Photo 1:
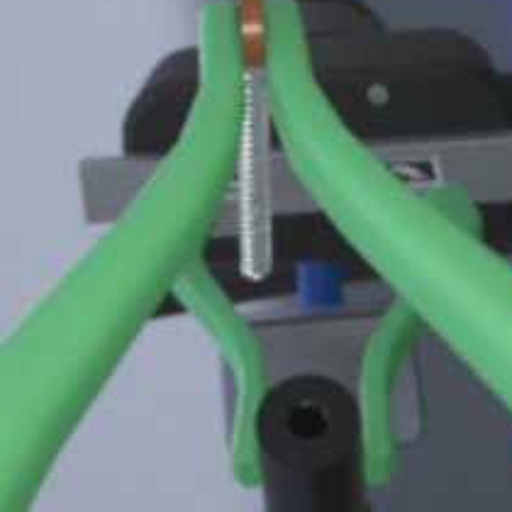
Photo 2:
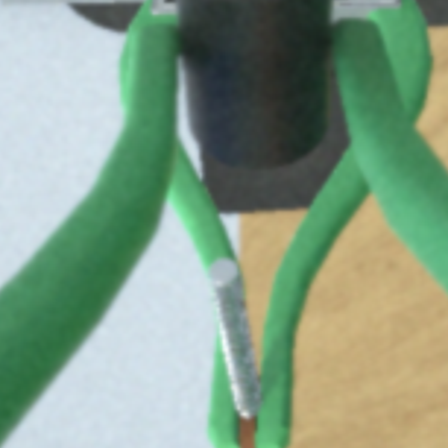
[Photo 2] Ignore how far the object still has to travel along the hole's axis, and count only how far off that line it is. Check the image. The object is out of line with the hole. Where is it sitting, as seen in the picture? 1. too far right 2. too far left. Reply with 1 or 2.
2
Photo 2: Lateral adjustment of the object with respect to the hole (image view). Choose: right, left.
Right
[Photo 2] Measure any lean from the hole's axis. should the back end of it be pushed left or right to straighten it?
left
